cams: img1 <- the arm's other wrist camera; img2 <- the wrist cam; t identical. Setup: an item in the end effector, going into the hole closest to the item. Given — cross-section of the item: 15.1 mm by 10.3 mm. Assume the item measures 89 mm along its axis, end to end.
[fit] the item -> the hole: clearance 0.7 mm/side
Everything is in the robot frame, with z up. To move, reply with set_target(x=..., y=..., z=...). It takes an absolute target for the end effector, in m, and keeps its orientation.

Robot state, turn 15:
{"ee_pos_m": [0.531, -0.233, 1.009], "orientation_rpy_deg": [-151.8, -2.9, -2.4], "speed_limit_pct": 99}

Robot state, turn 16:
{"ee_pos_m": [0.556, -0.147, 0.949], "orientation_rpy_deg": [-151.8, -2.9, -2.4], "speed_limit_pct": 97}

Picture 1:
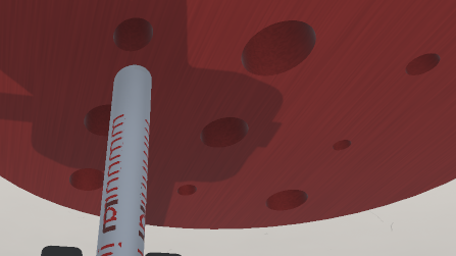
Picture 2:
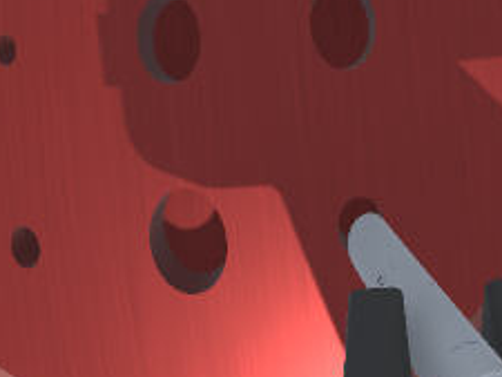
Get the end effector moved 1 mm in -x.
set_target(x=0.555, y=-0.147, z=0.949)

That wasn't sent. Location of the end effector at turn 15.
[0.531, -0.233, 1.009]

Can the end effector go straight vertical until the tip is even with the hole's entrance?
set_target(x=0.556, y=-0.147, z=0.932)
